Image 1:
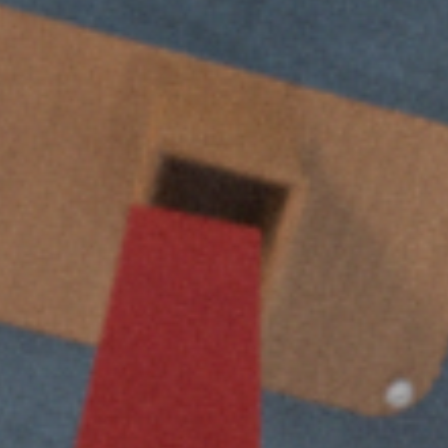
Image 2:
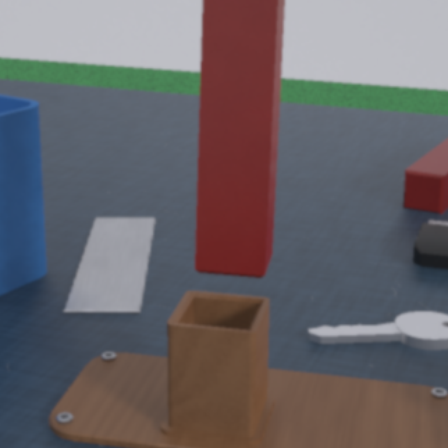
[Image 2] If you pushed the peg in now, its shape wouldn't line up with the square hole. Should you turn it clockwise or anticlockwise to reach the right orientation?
Turn it clockwise.
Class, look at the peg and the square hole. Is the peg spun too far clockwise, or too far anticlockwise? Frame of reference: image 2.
anticlockwise
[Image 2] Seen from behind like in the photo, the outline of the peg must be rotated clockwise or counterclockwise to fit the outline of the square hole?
clockwise
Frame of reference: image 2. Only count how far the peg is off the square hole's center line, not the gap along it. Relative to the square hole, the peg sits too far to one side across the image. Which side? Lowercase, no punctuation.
right
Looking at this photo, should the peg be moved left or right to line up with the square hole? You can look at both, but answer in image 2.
It should be moved left.
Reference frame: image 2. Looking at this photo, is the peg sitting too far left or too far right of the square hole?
It's sitting too far right.
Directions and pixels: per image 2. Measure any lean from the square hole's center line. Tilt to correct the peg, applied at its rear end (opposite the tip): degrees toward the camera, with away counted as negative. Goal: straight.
3°
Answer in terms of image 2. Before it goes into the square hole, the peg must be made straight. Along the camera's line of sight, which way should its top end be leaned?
Toward the camera
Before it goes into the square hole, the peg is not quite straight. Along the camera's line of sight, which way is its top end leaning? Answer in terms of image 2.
Away from the camera
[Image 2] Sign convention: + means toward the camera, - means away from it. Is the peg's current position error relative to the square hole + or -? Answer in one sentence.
The error is -.
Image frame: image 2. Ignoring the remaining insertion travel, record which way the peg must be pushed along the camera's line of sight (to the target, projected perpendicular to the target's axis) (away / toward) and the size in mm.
Toward, 3 mm
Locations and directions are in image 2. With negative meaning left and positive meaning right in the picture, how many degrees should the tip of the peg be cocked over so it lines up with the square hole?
2°
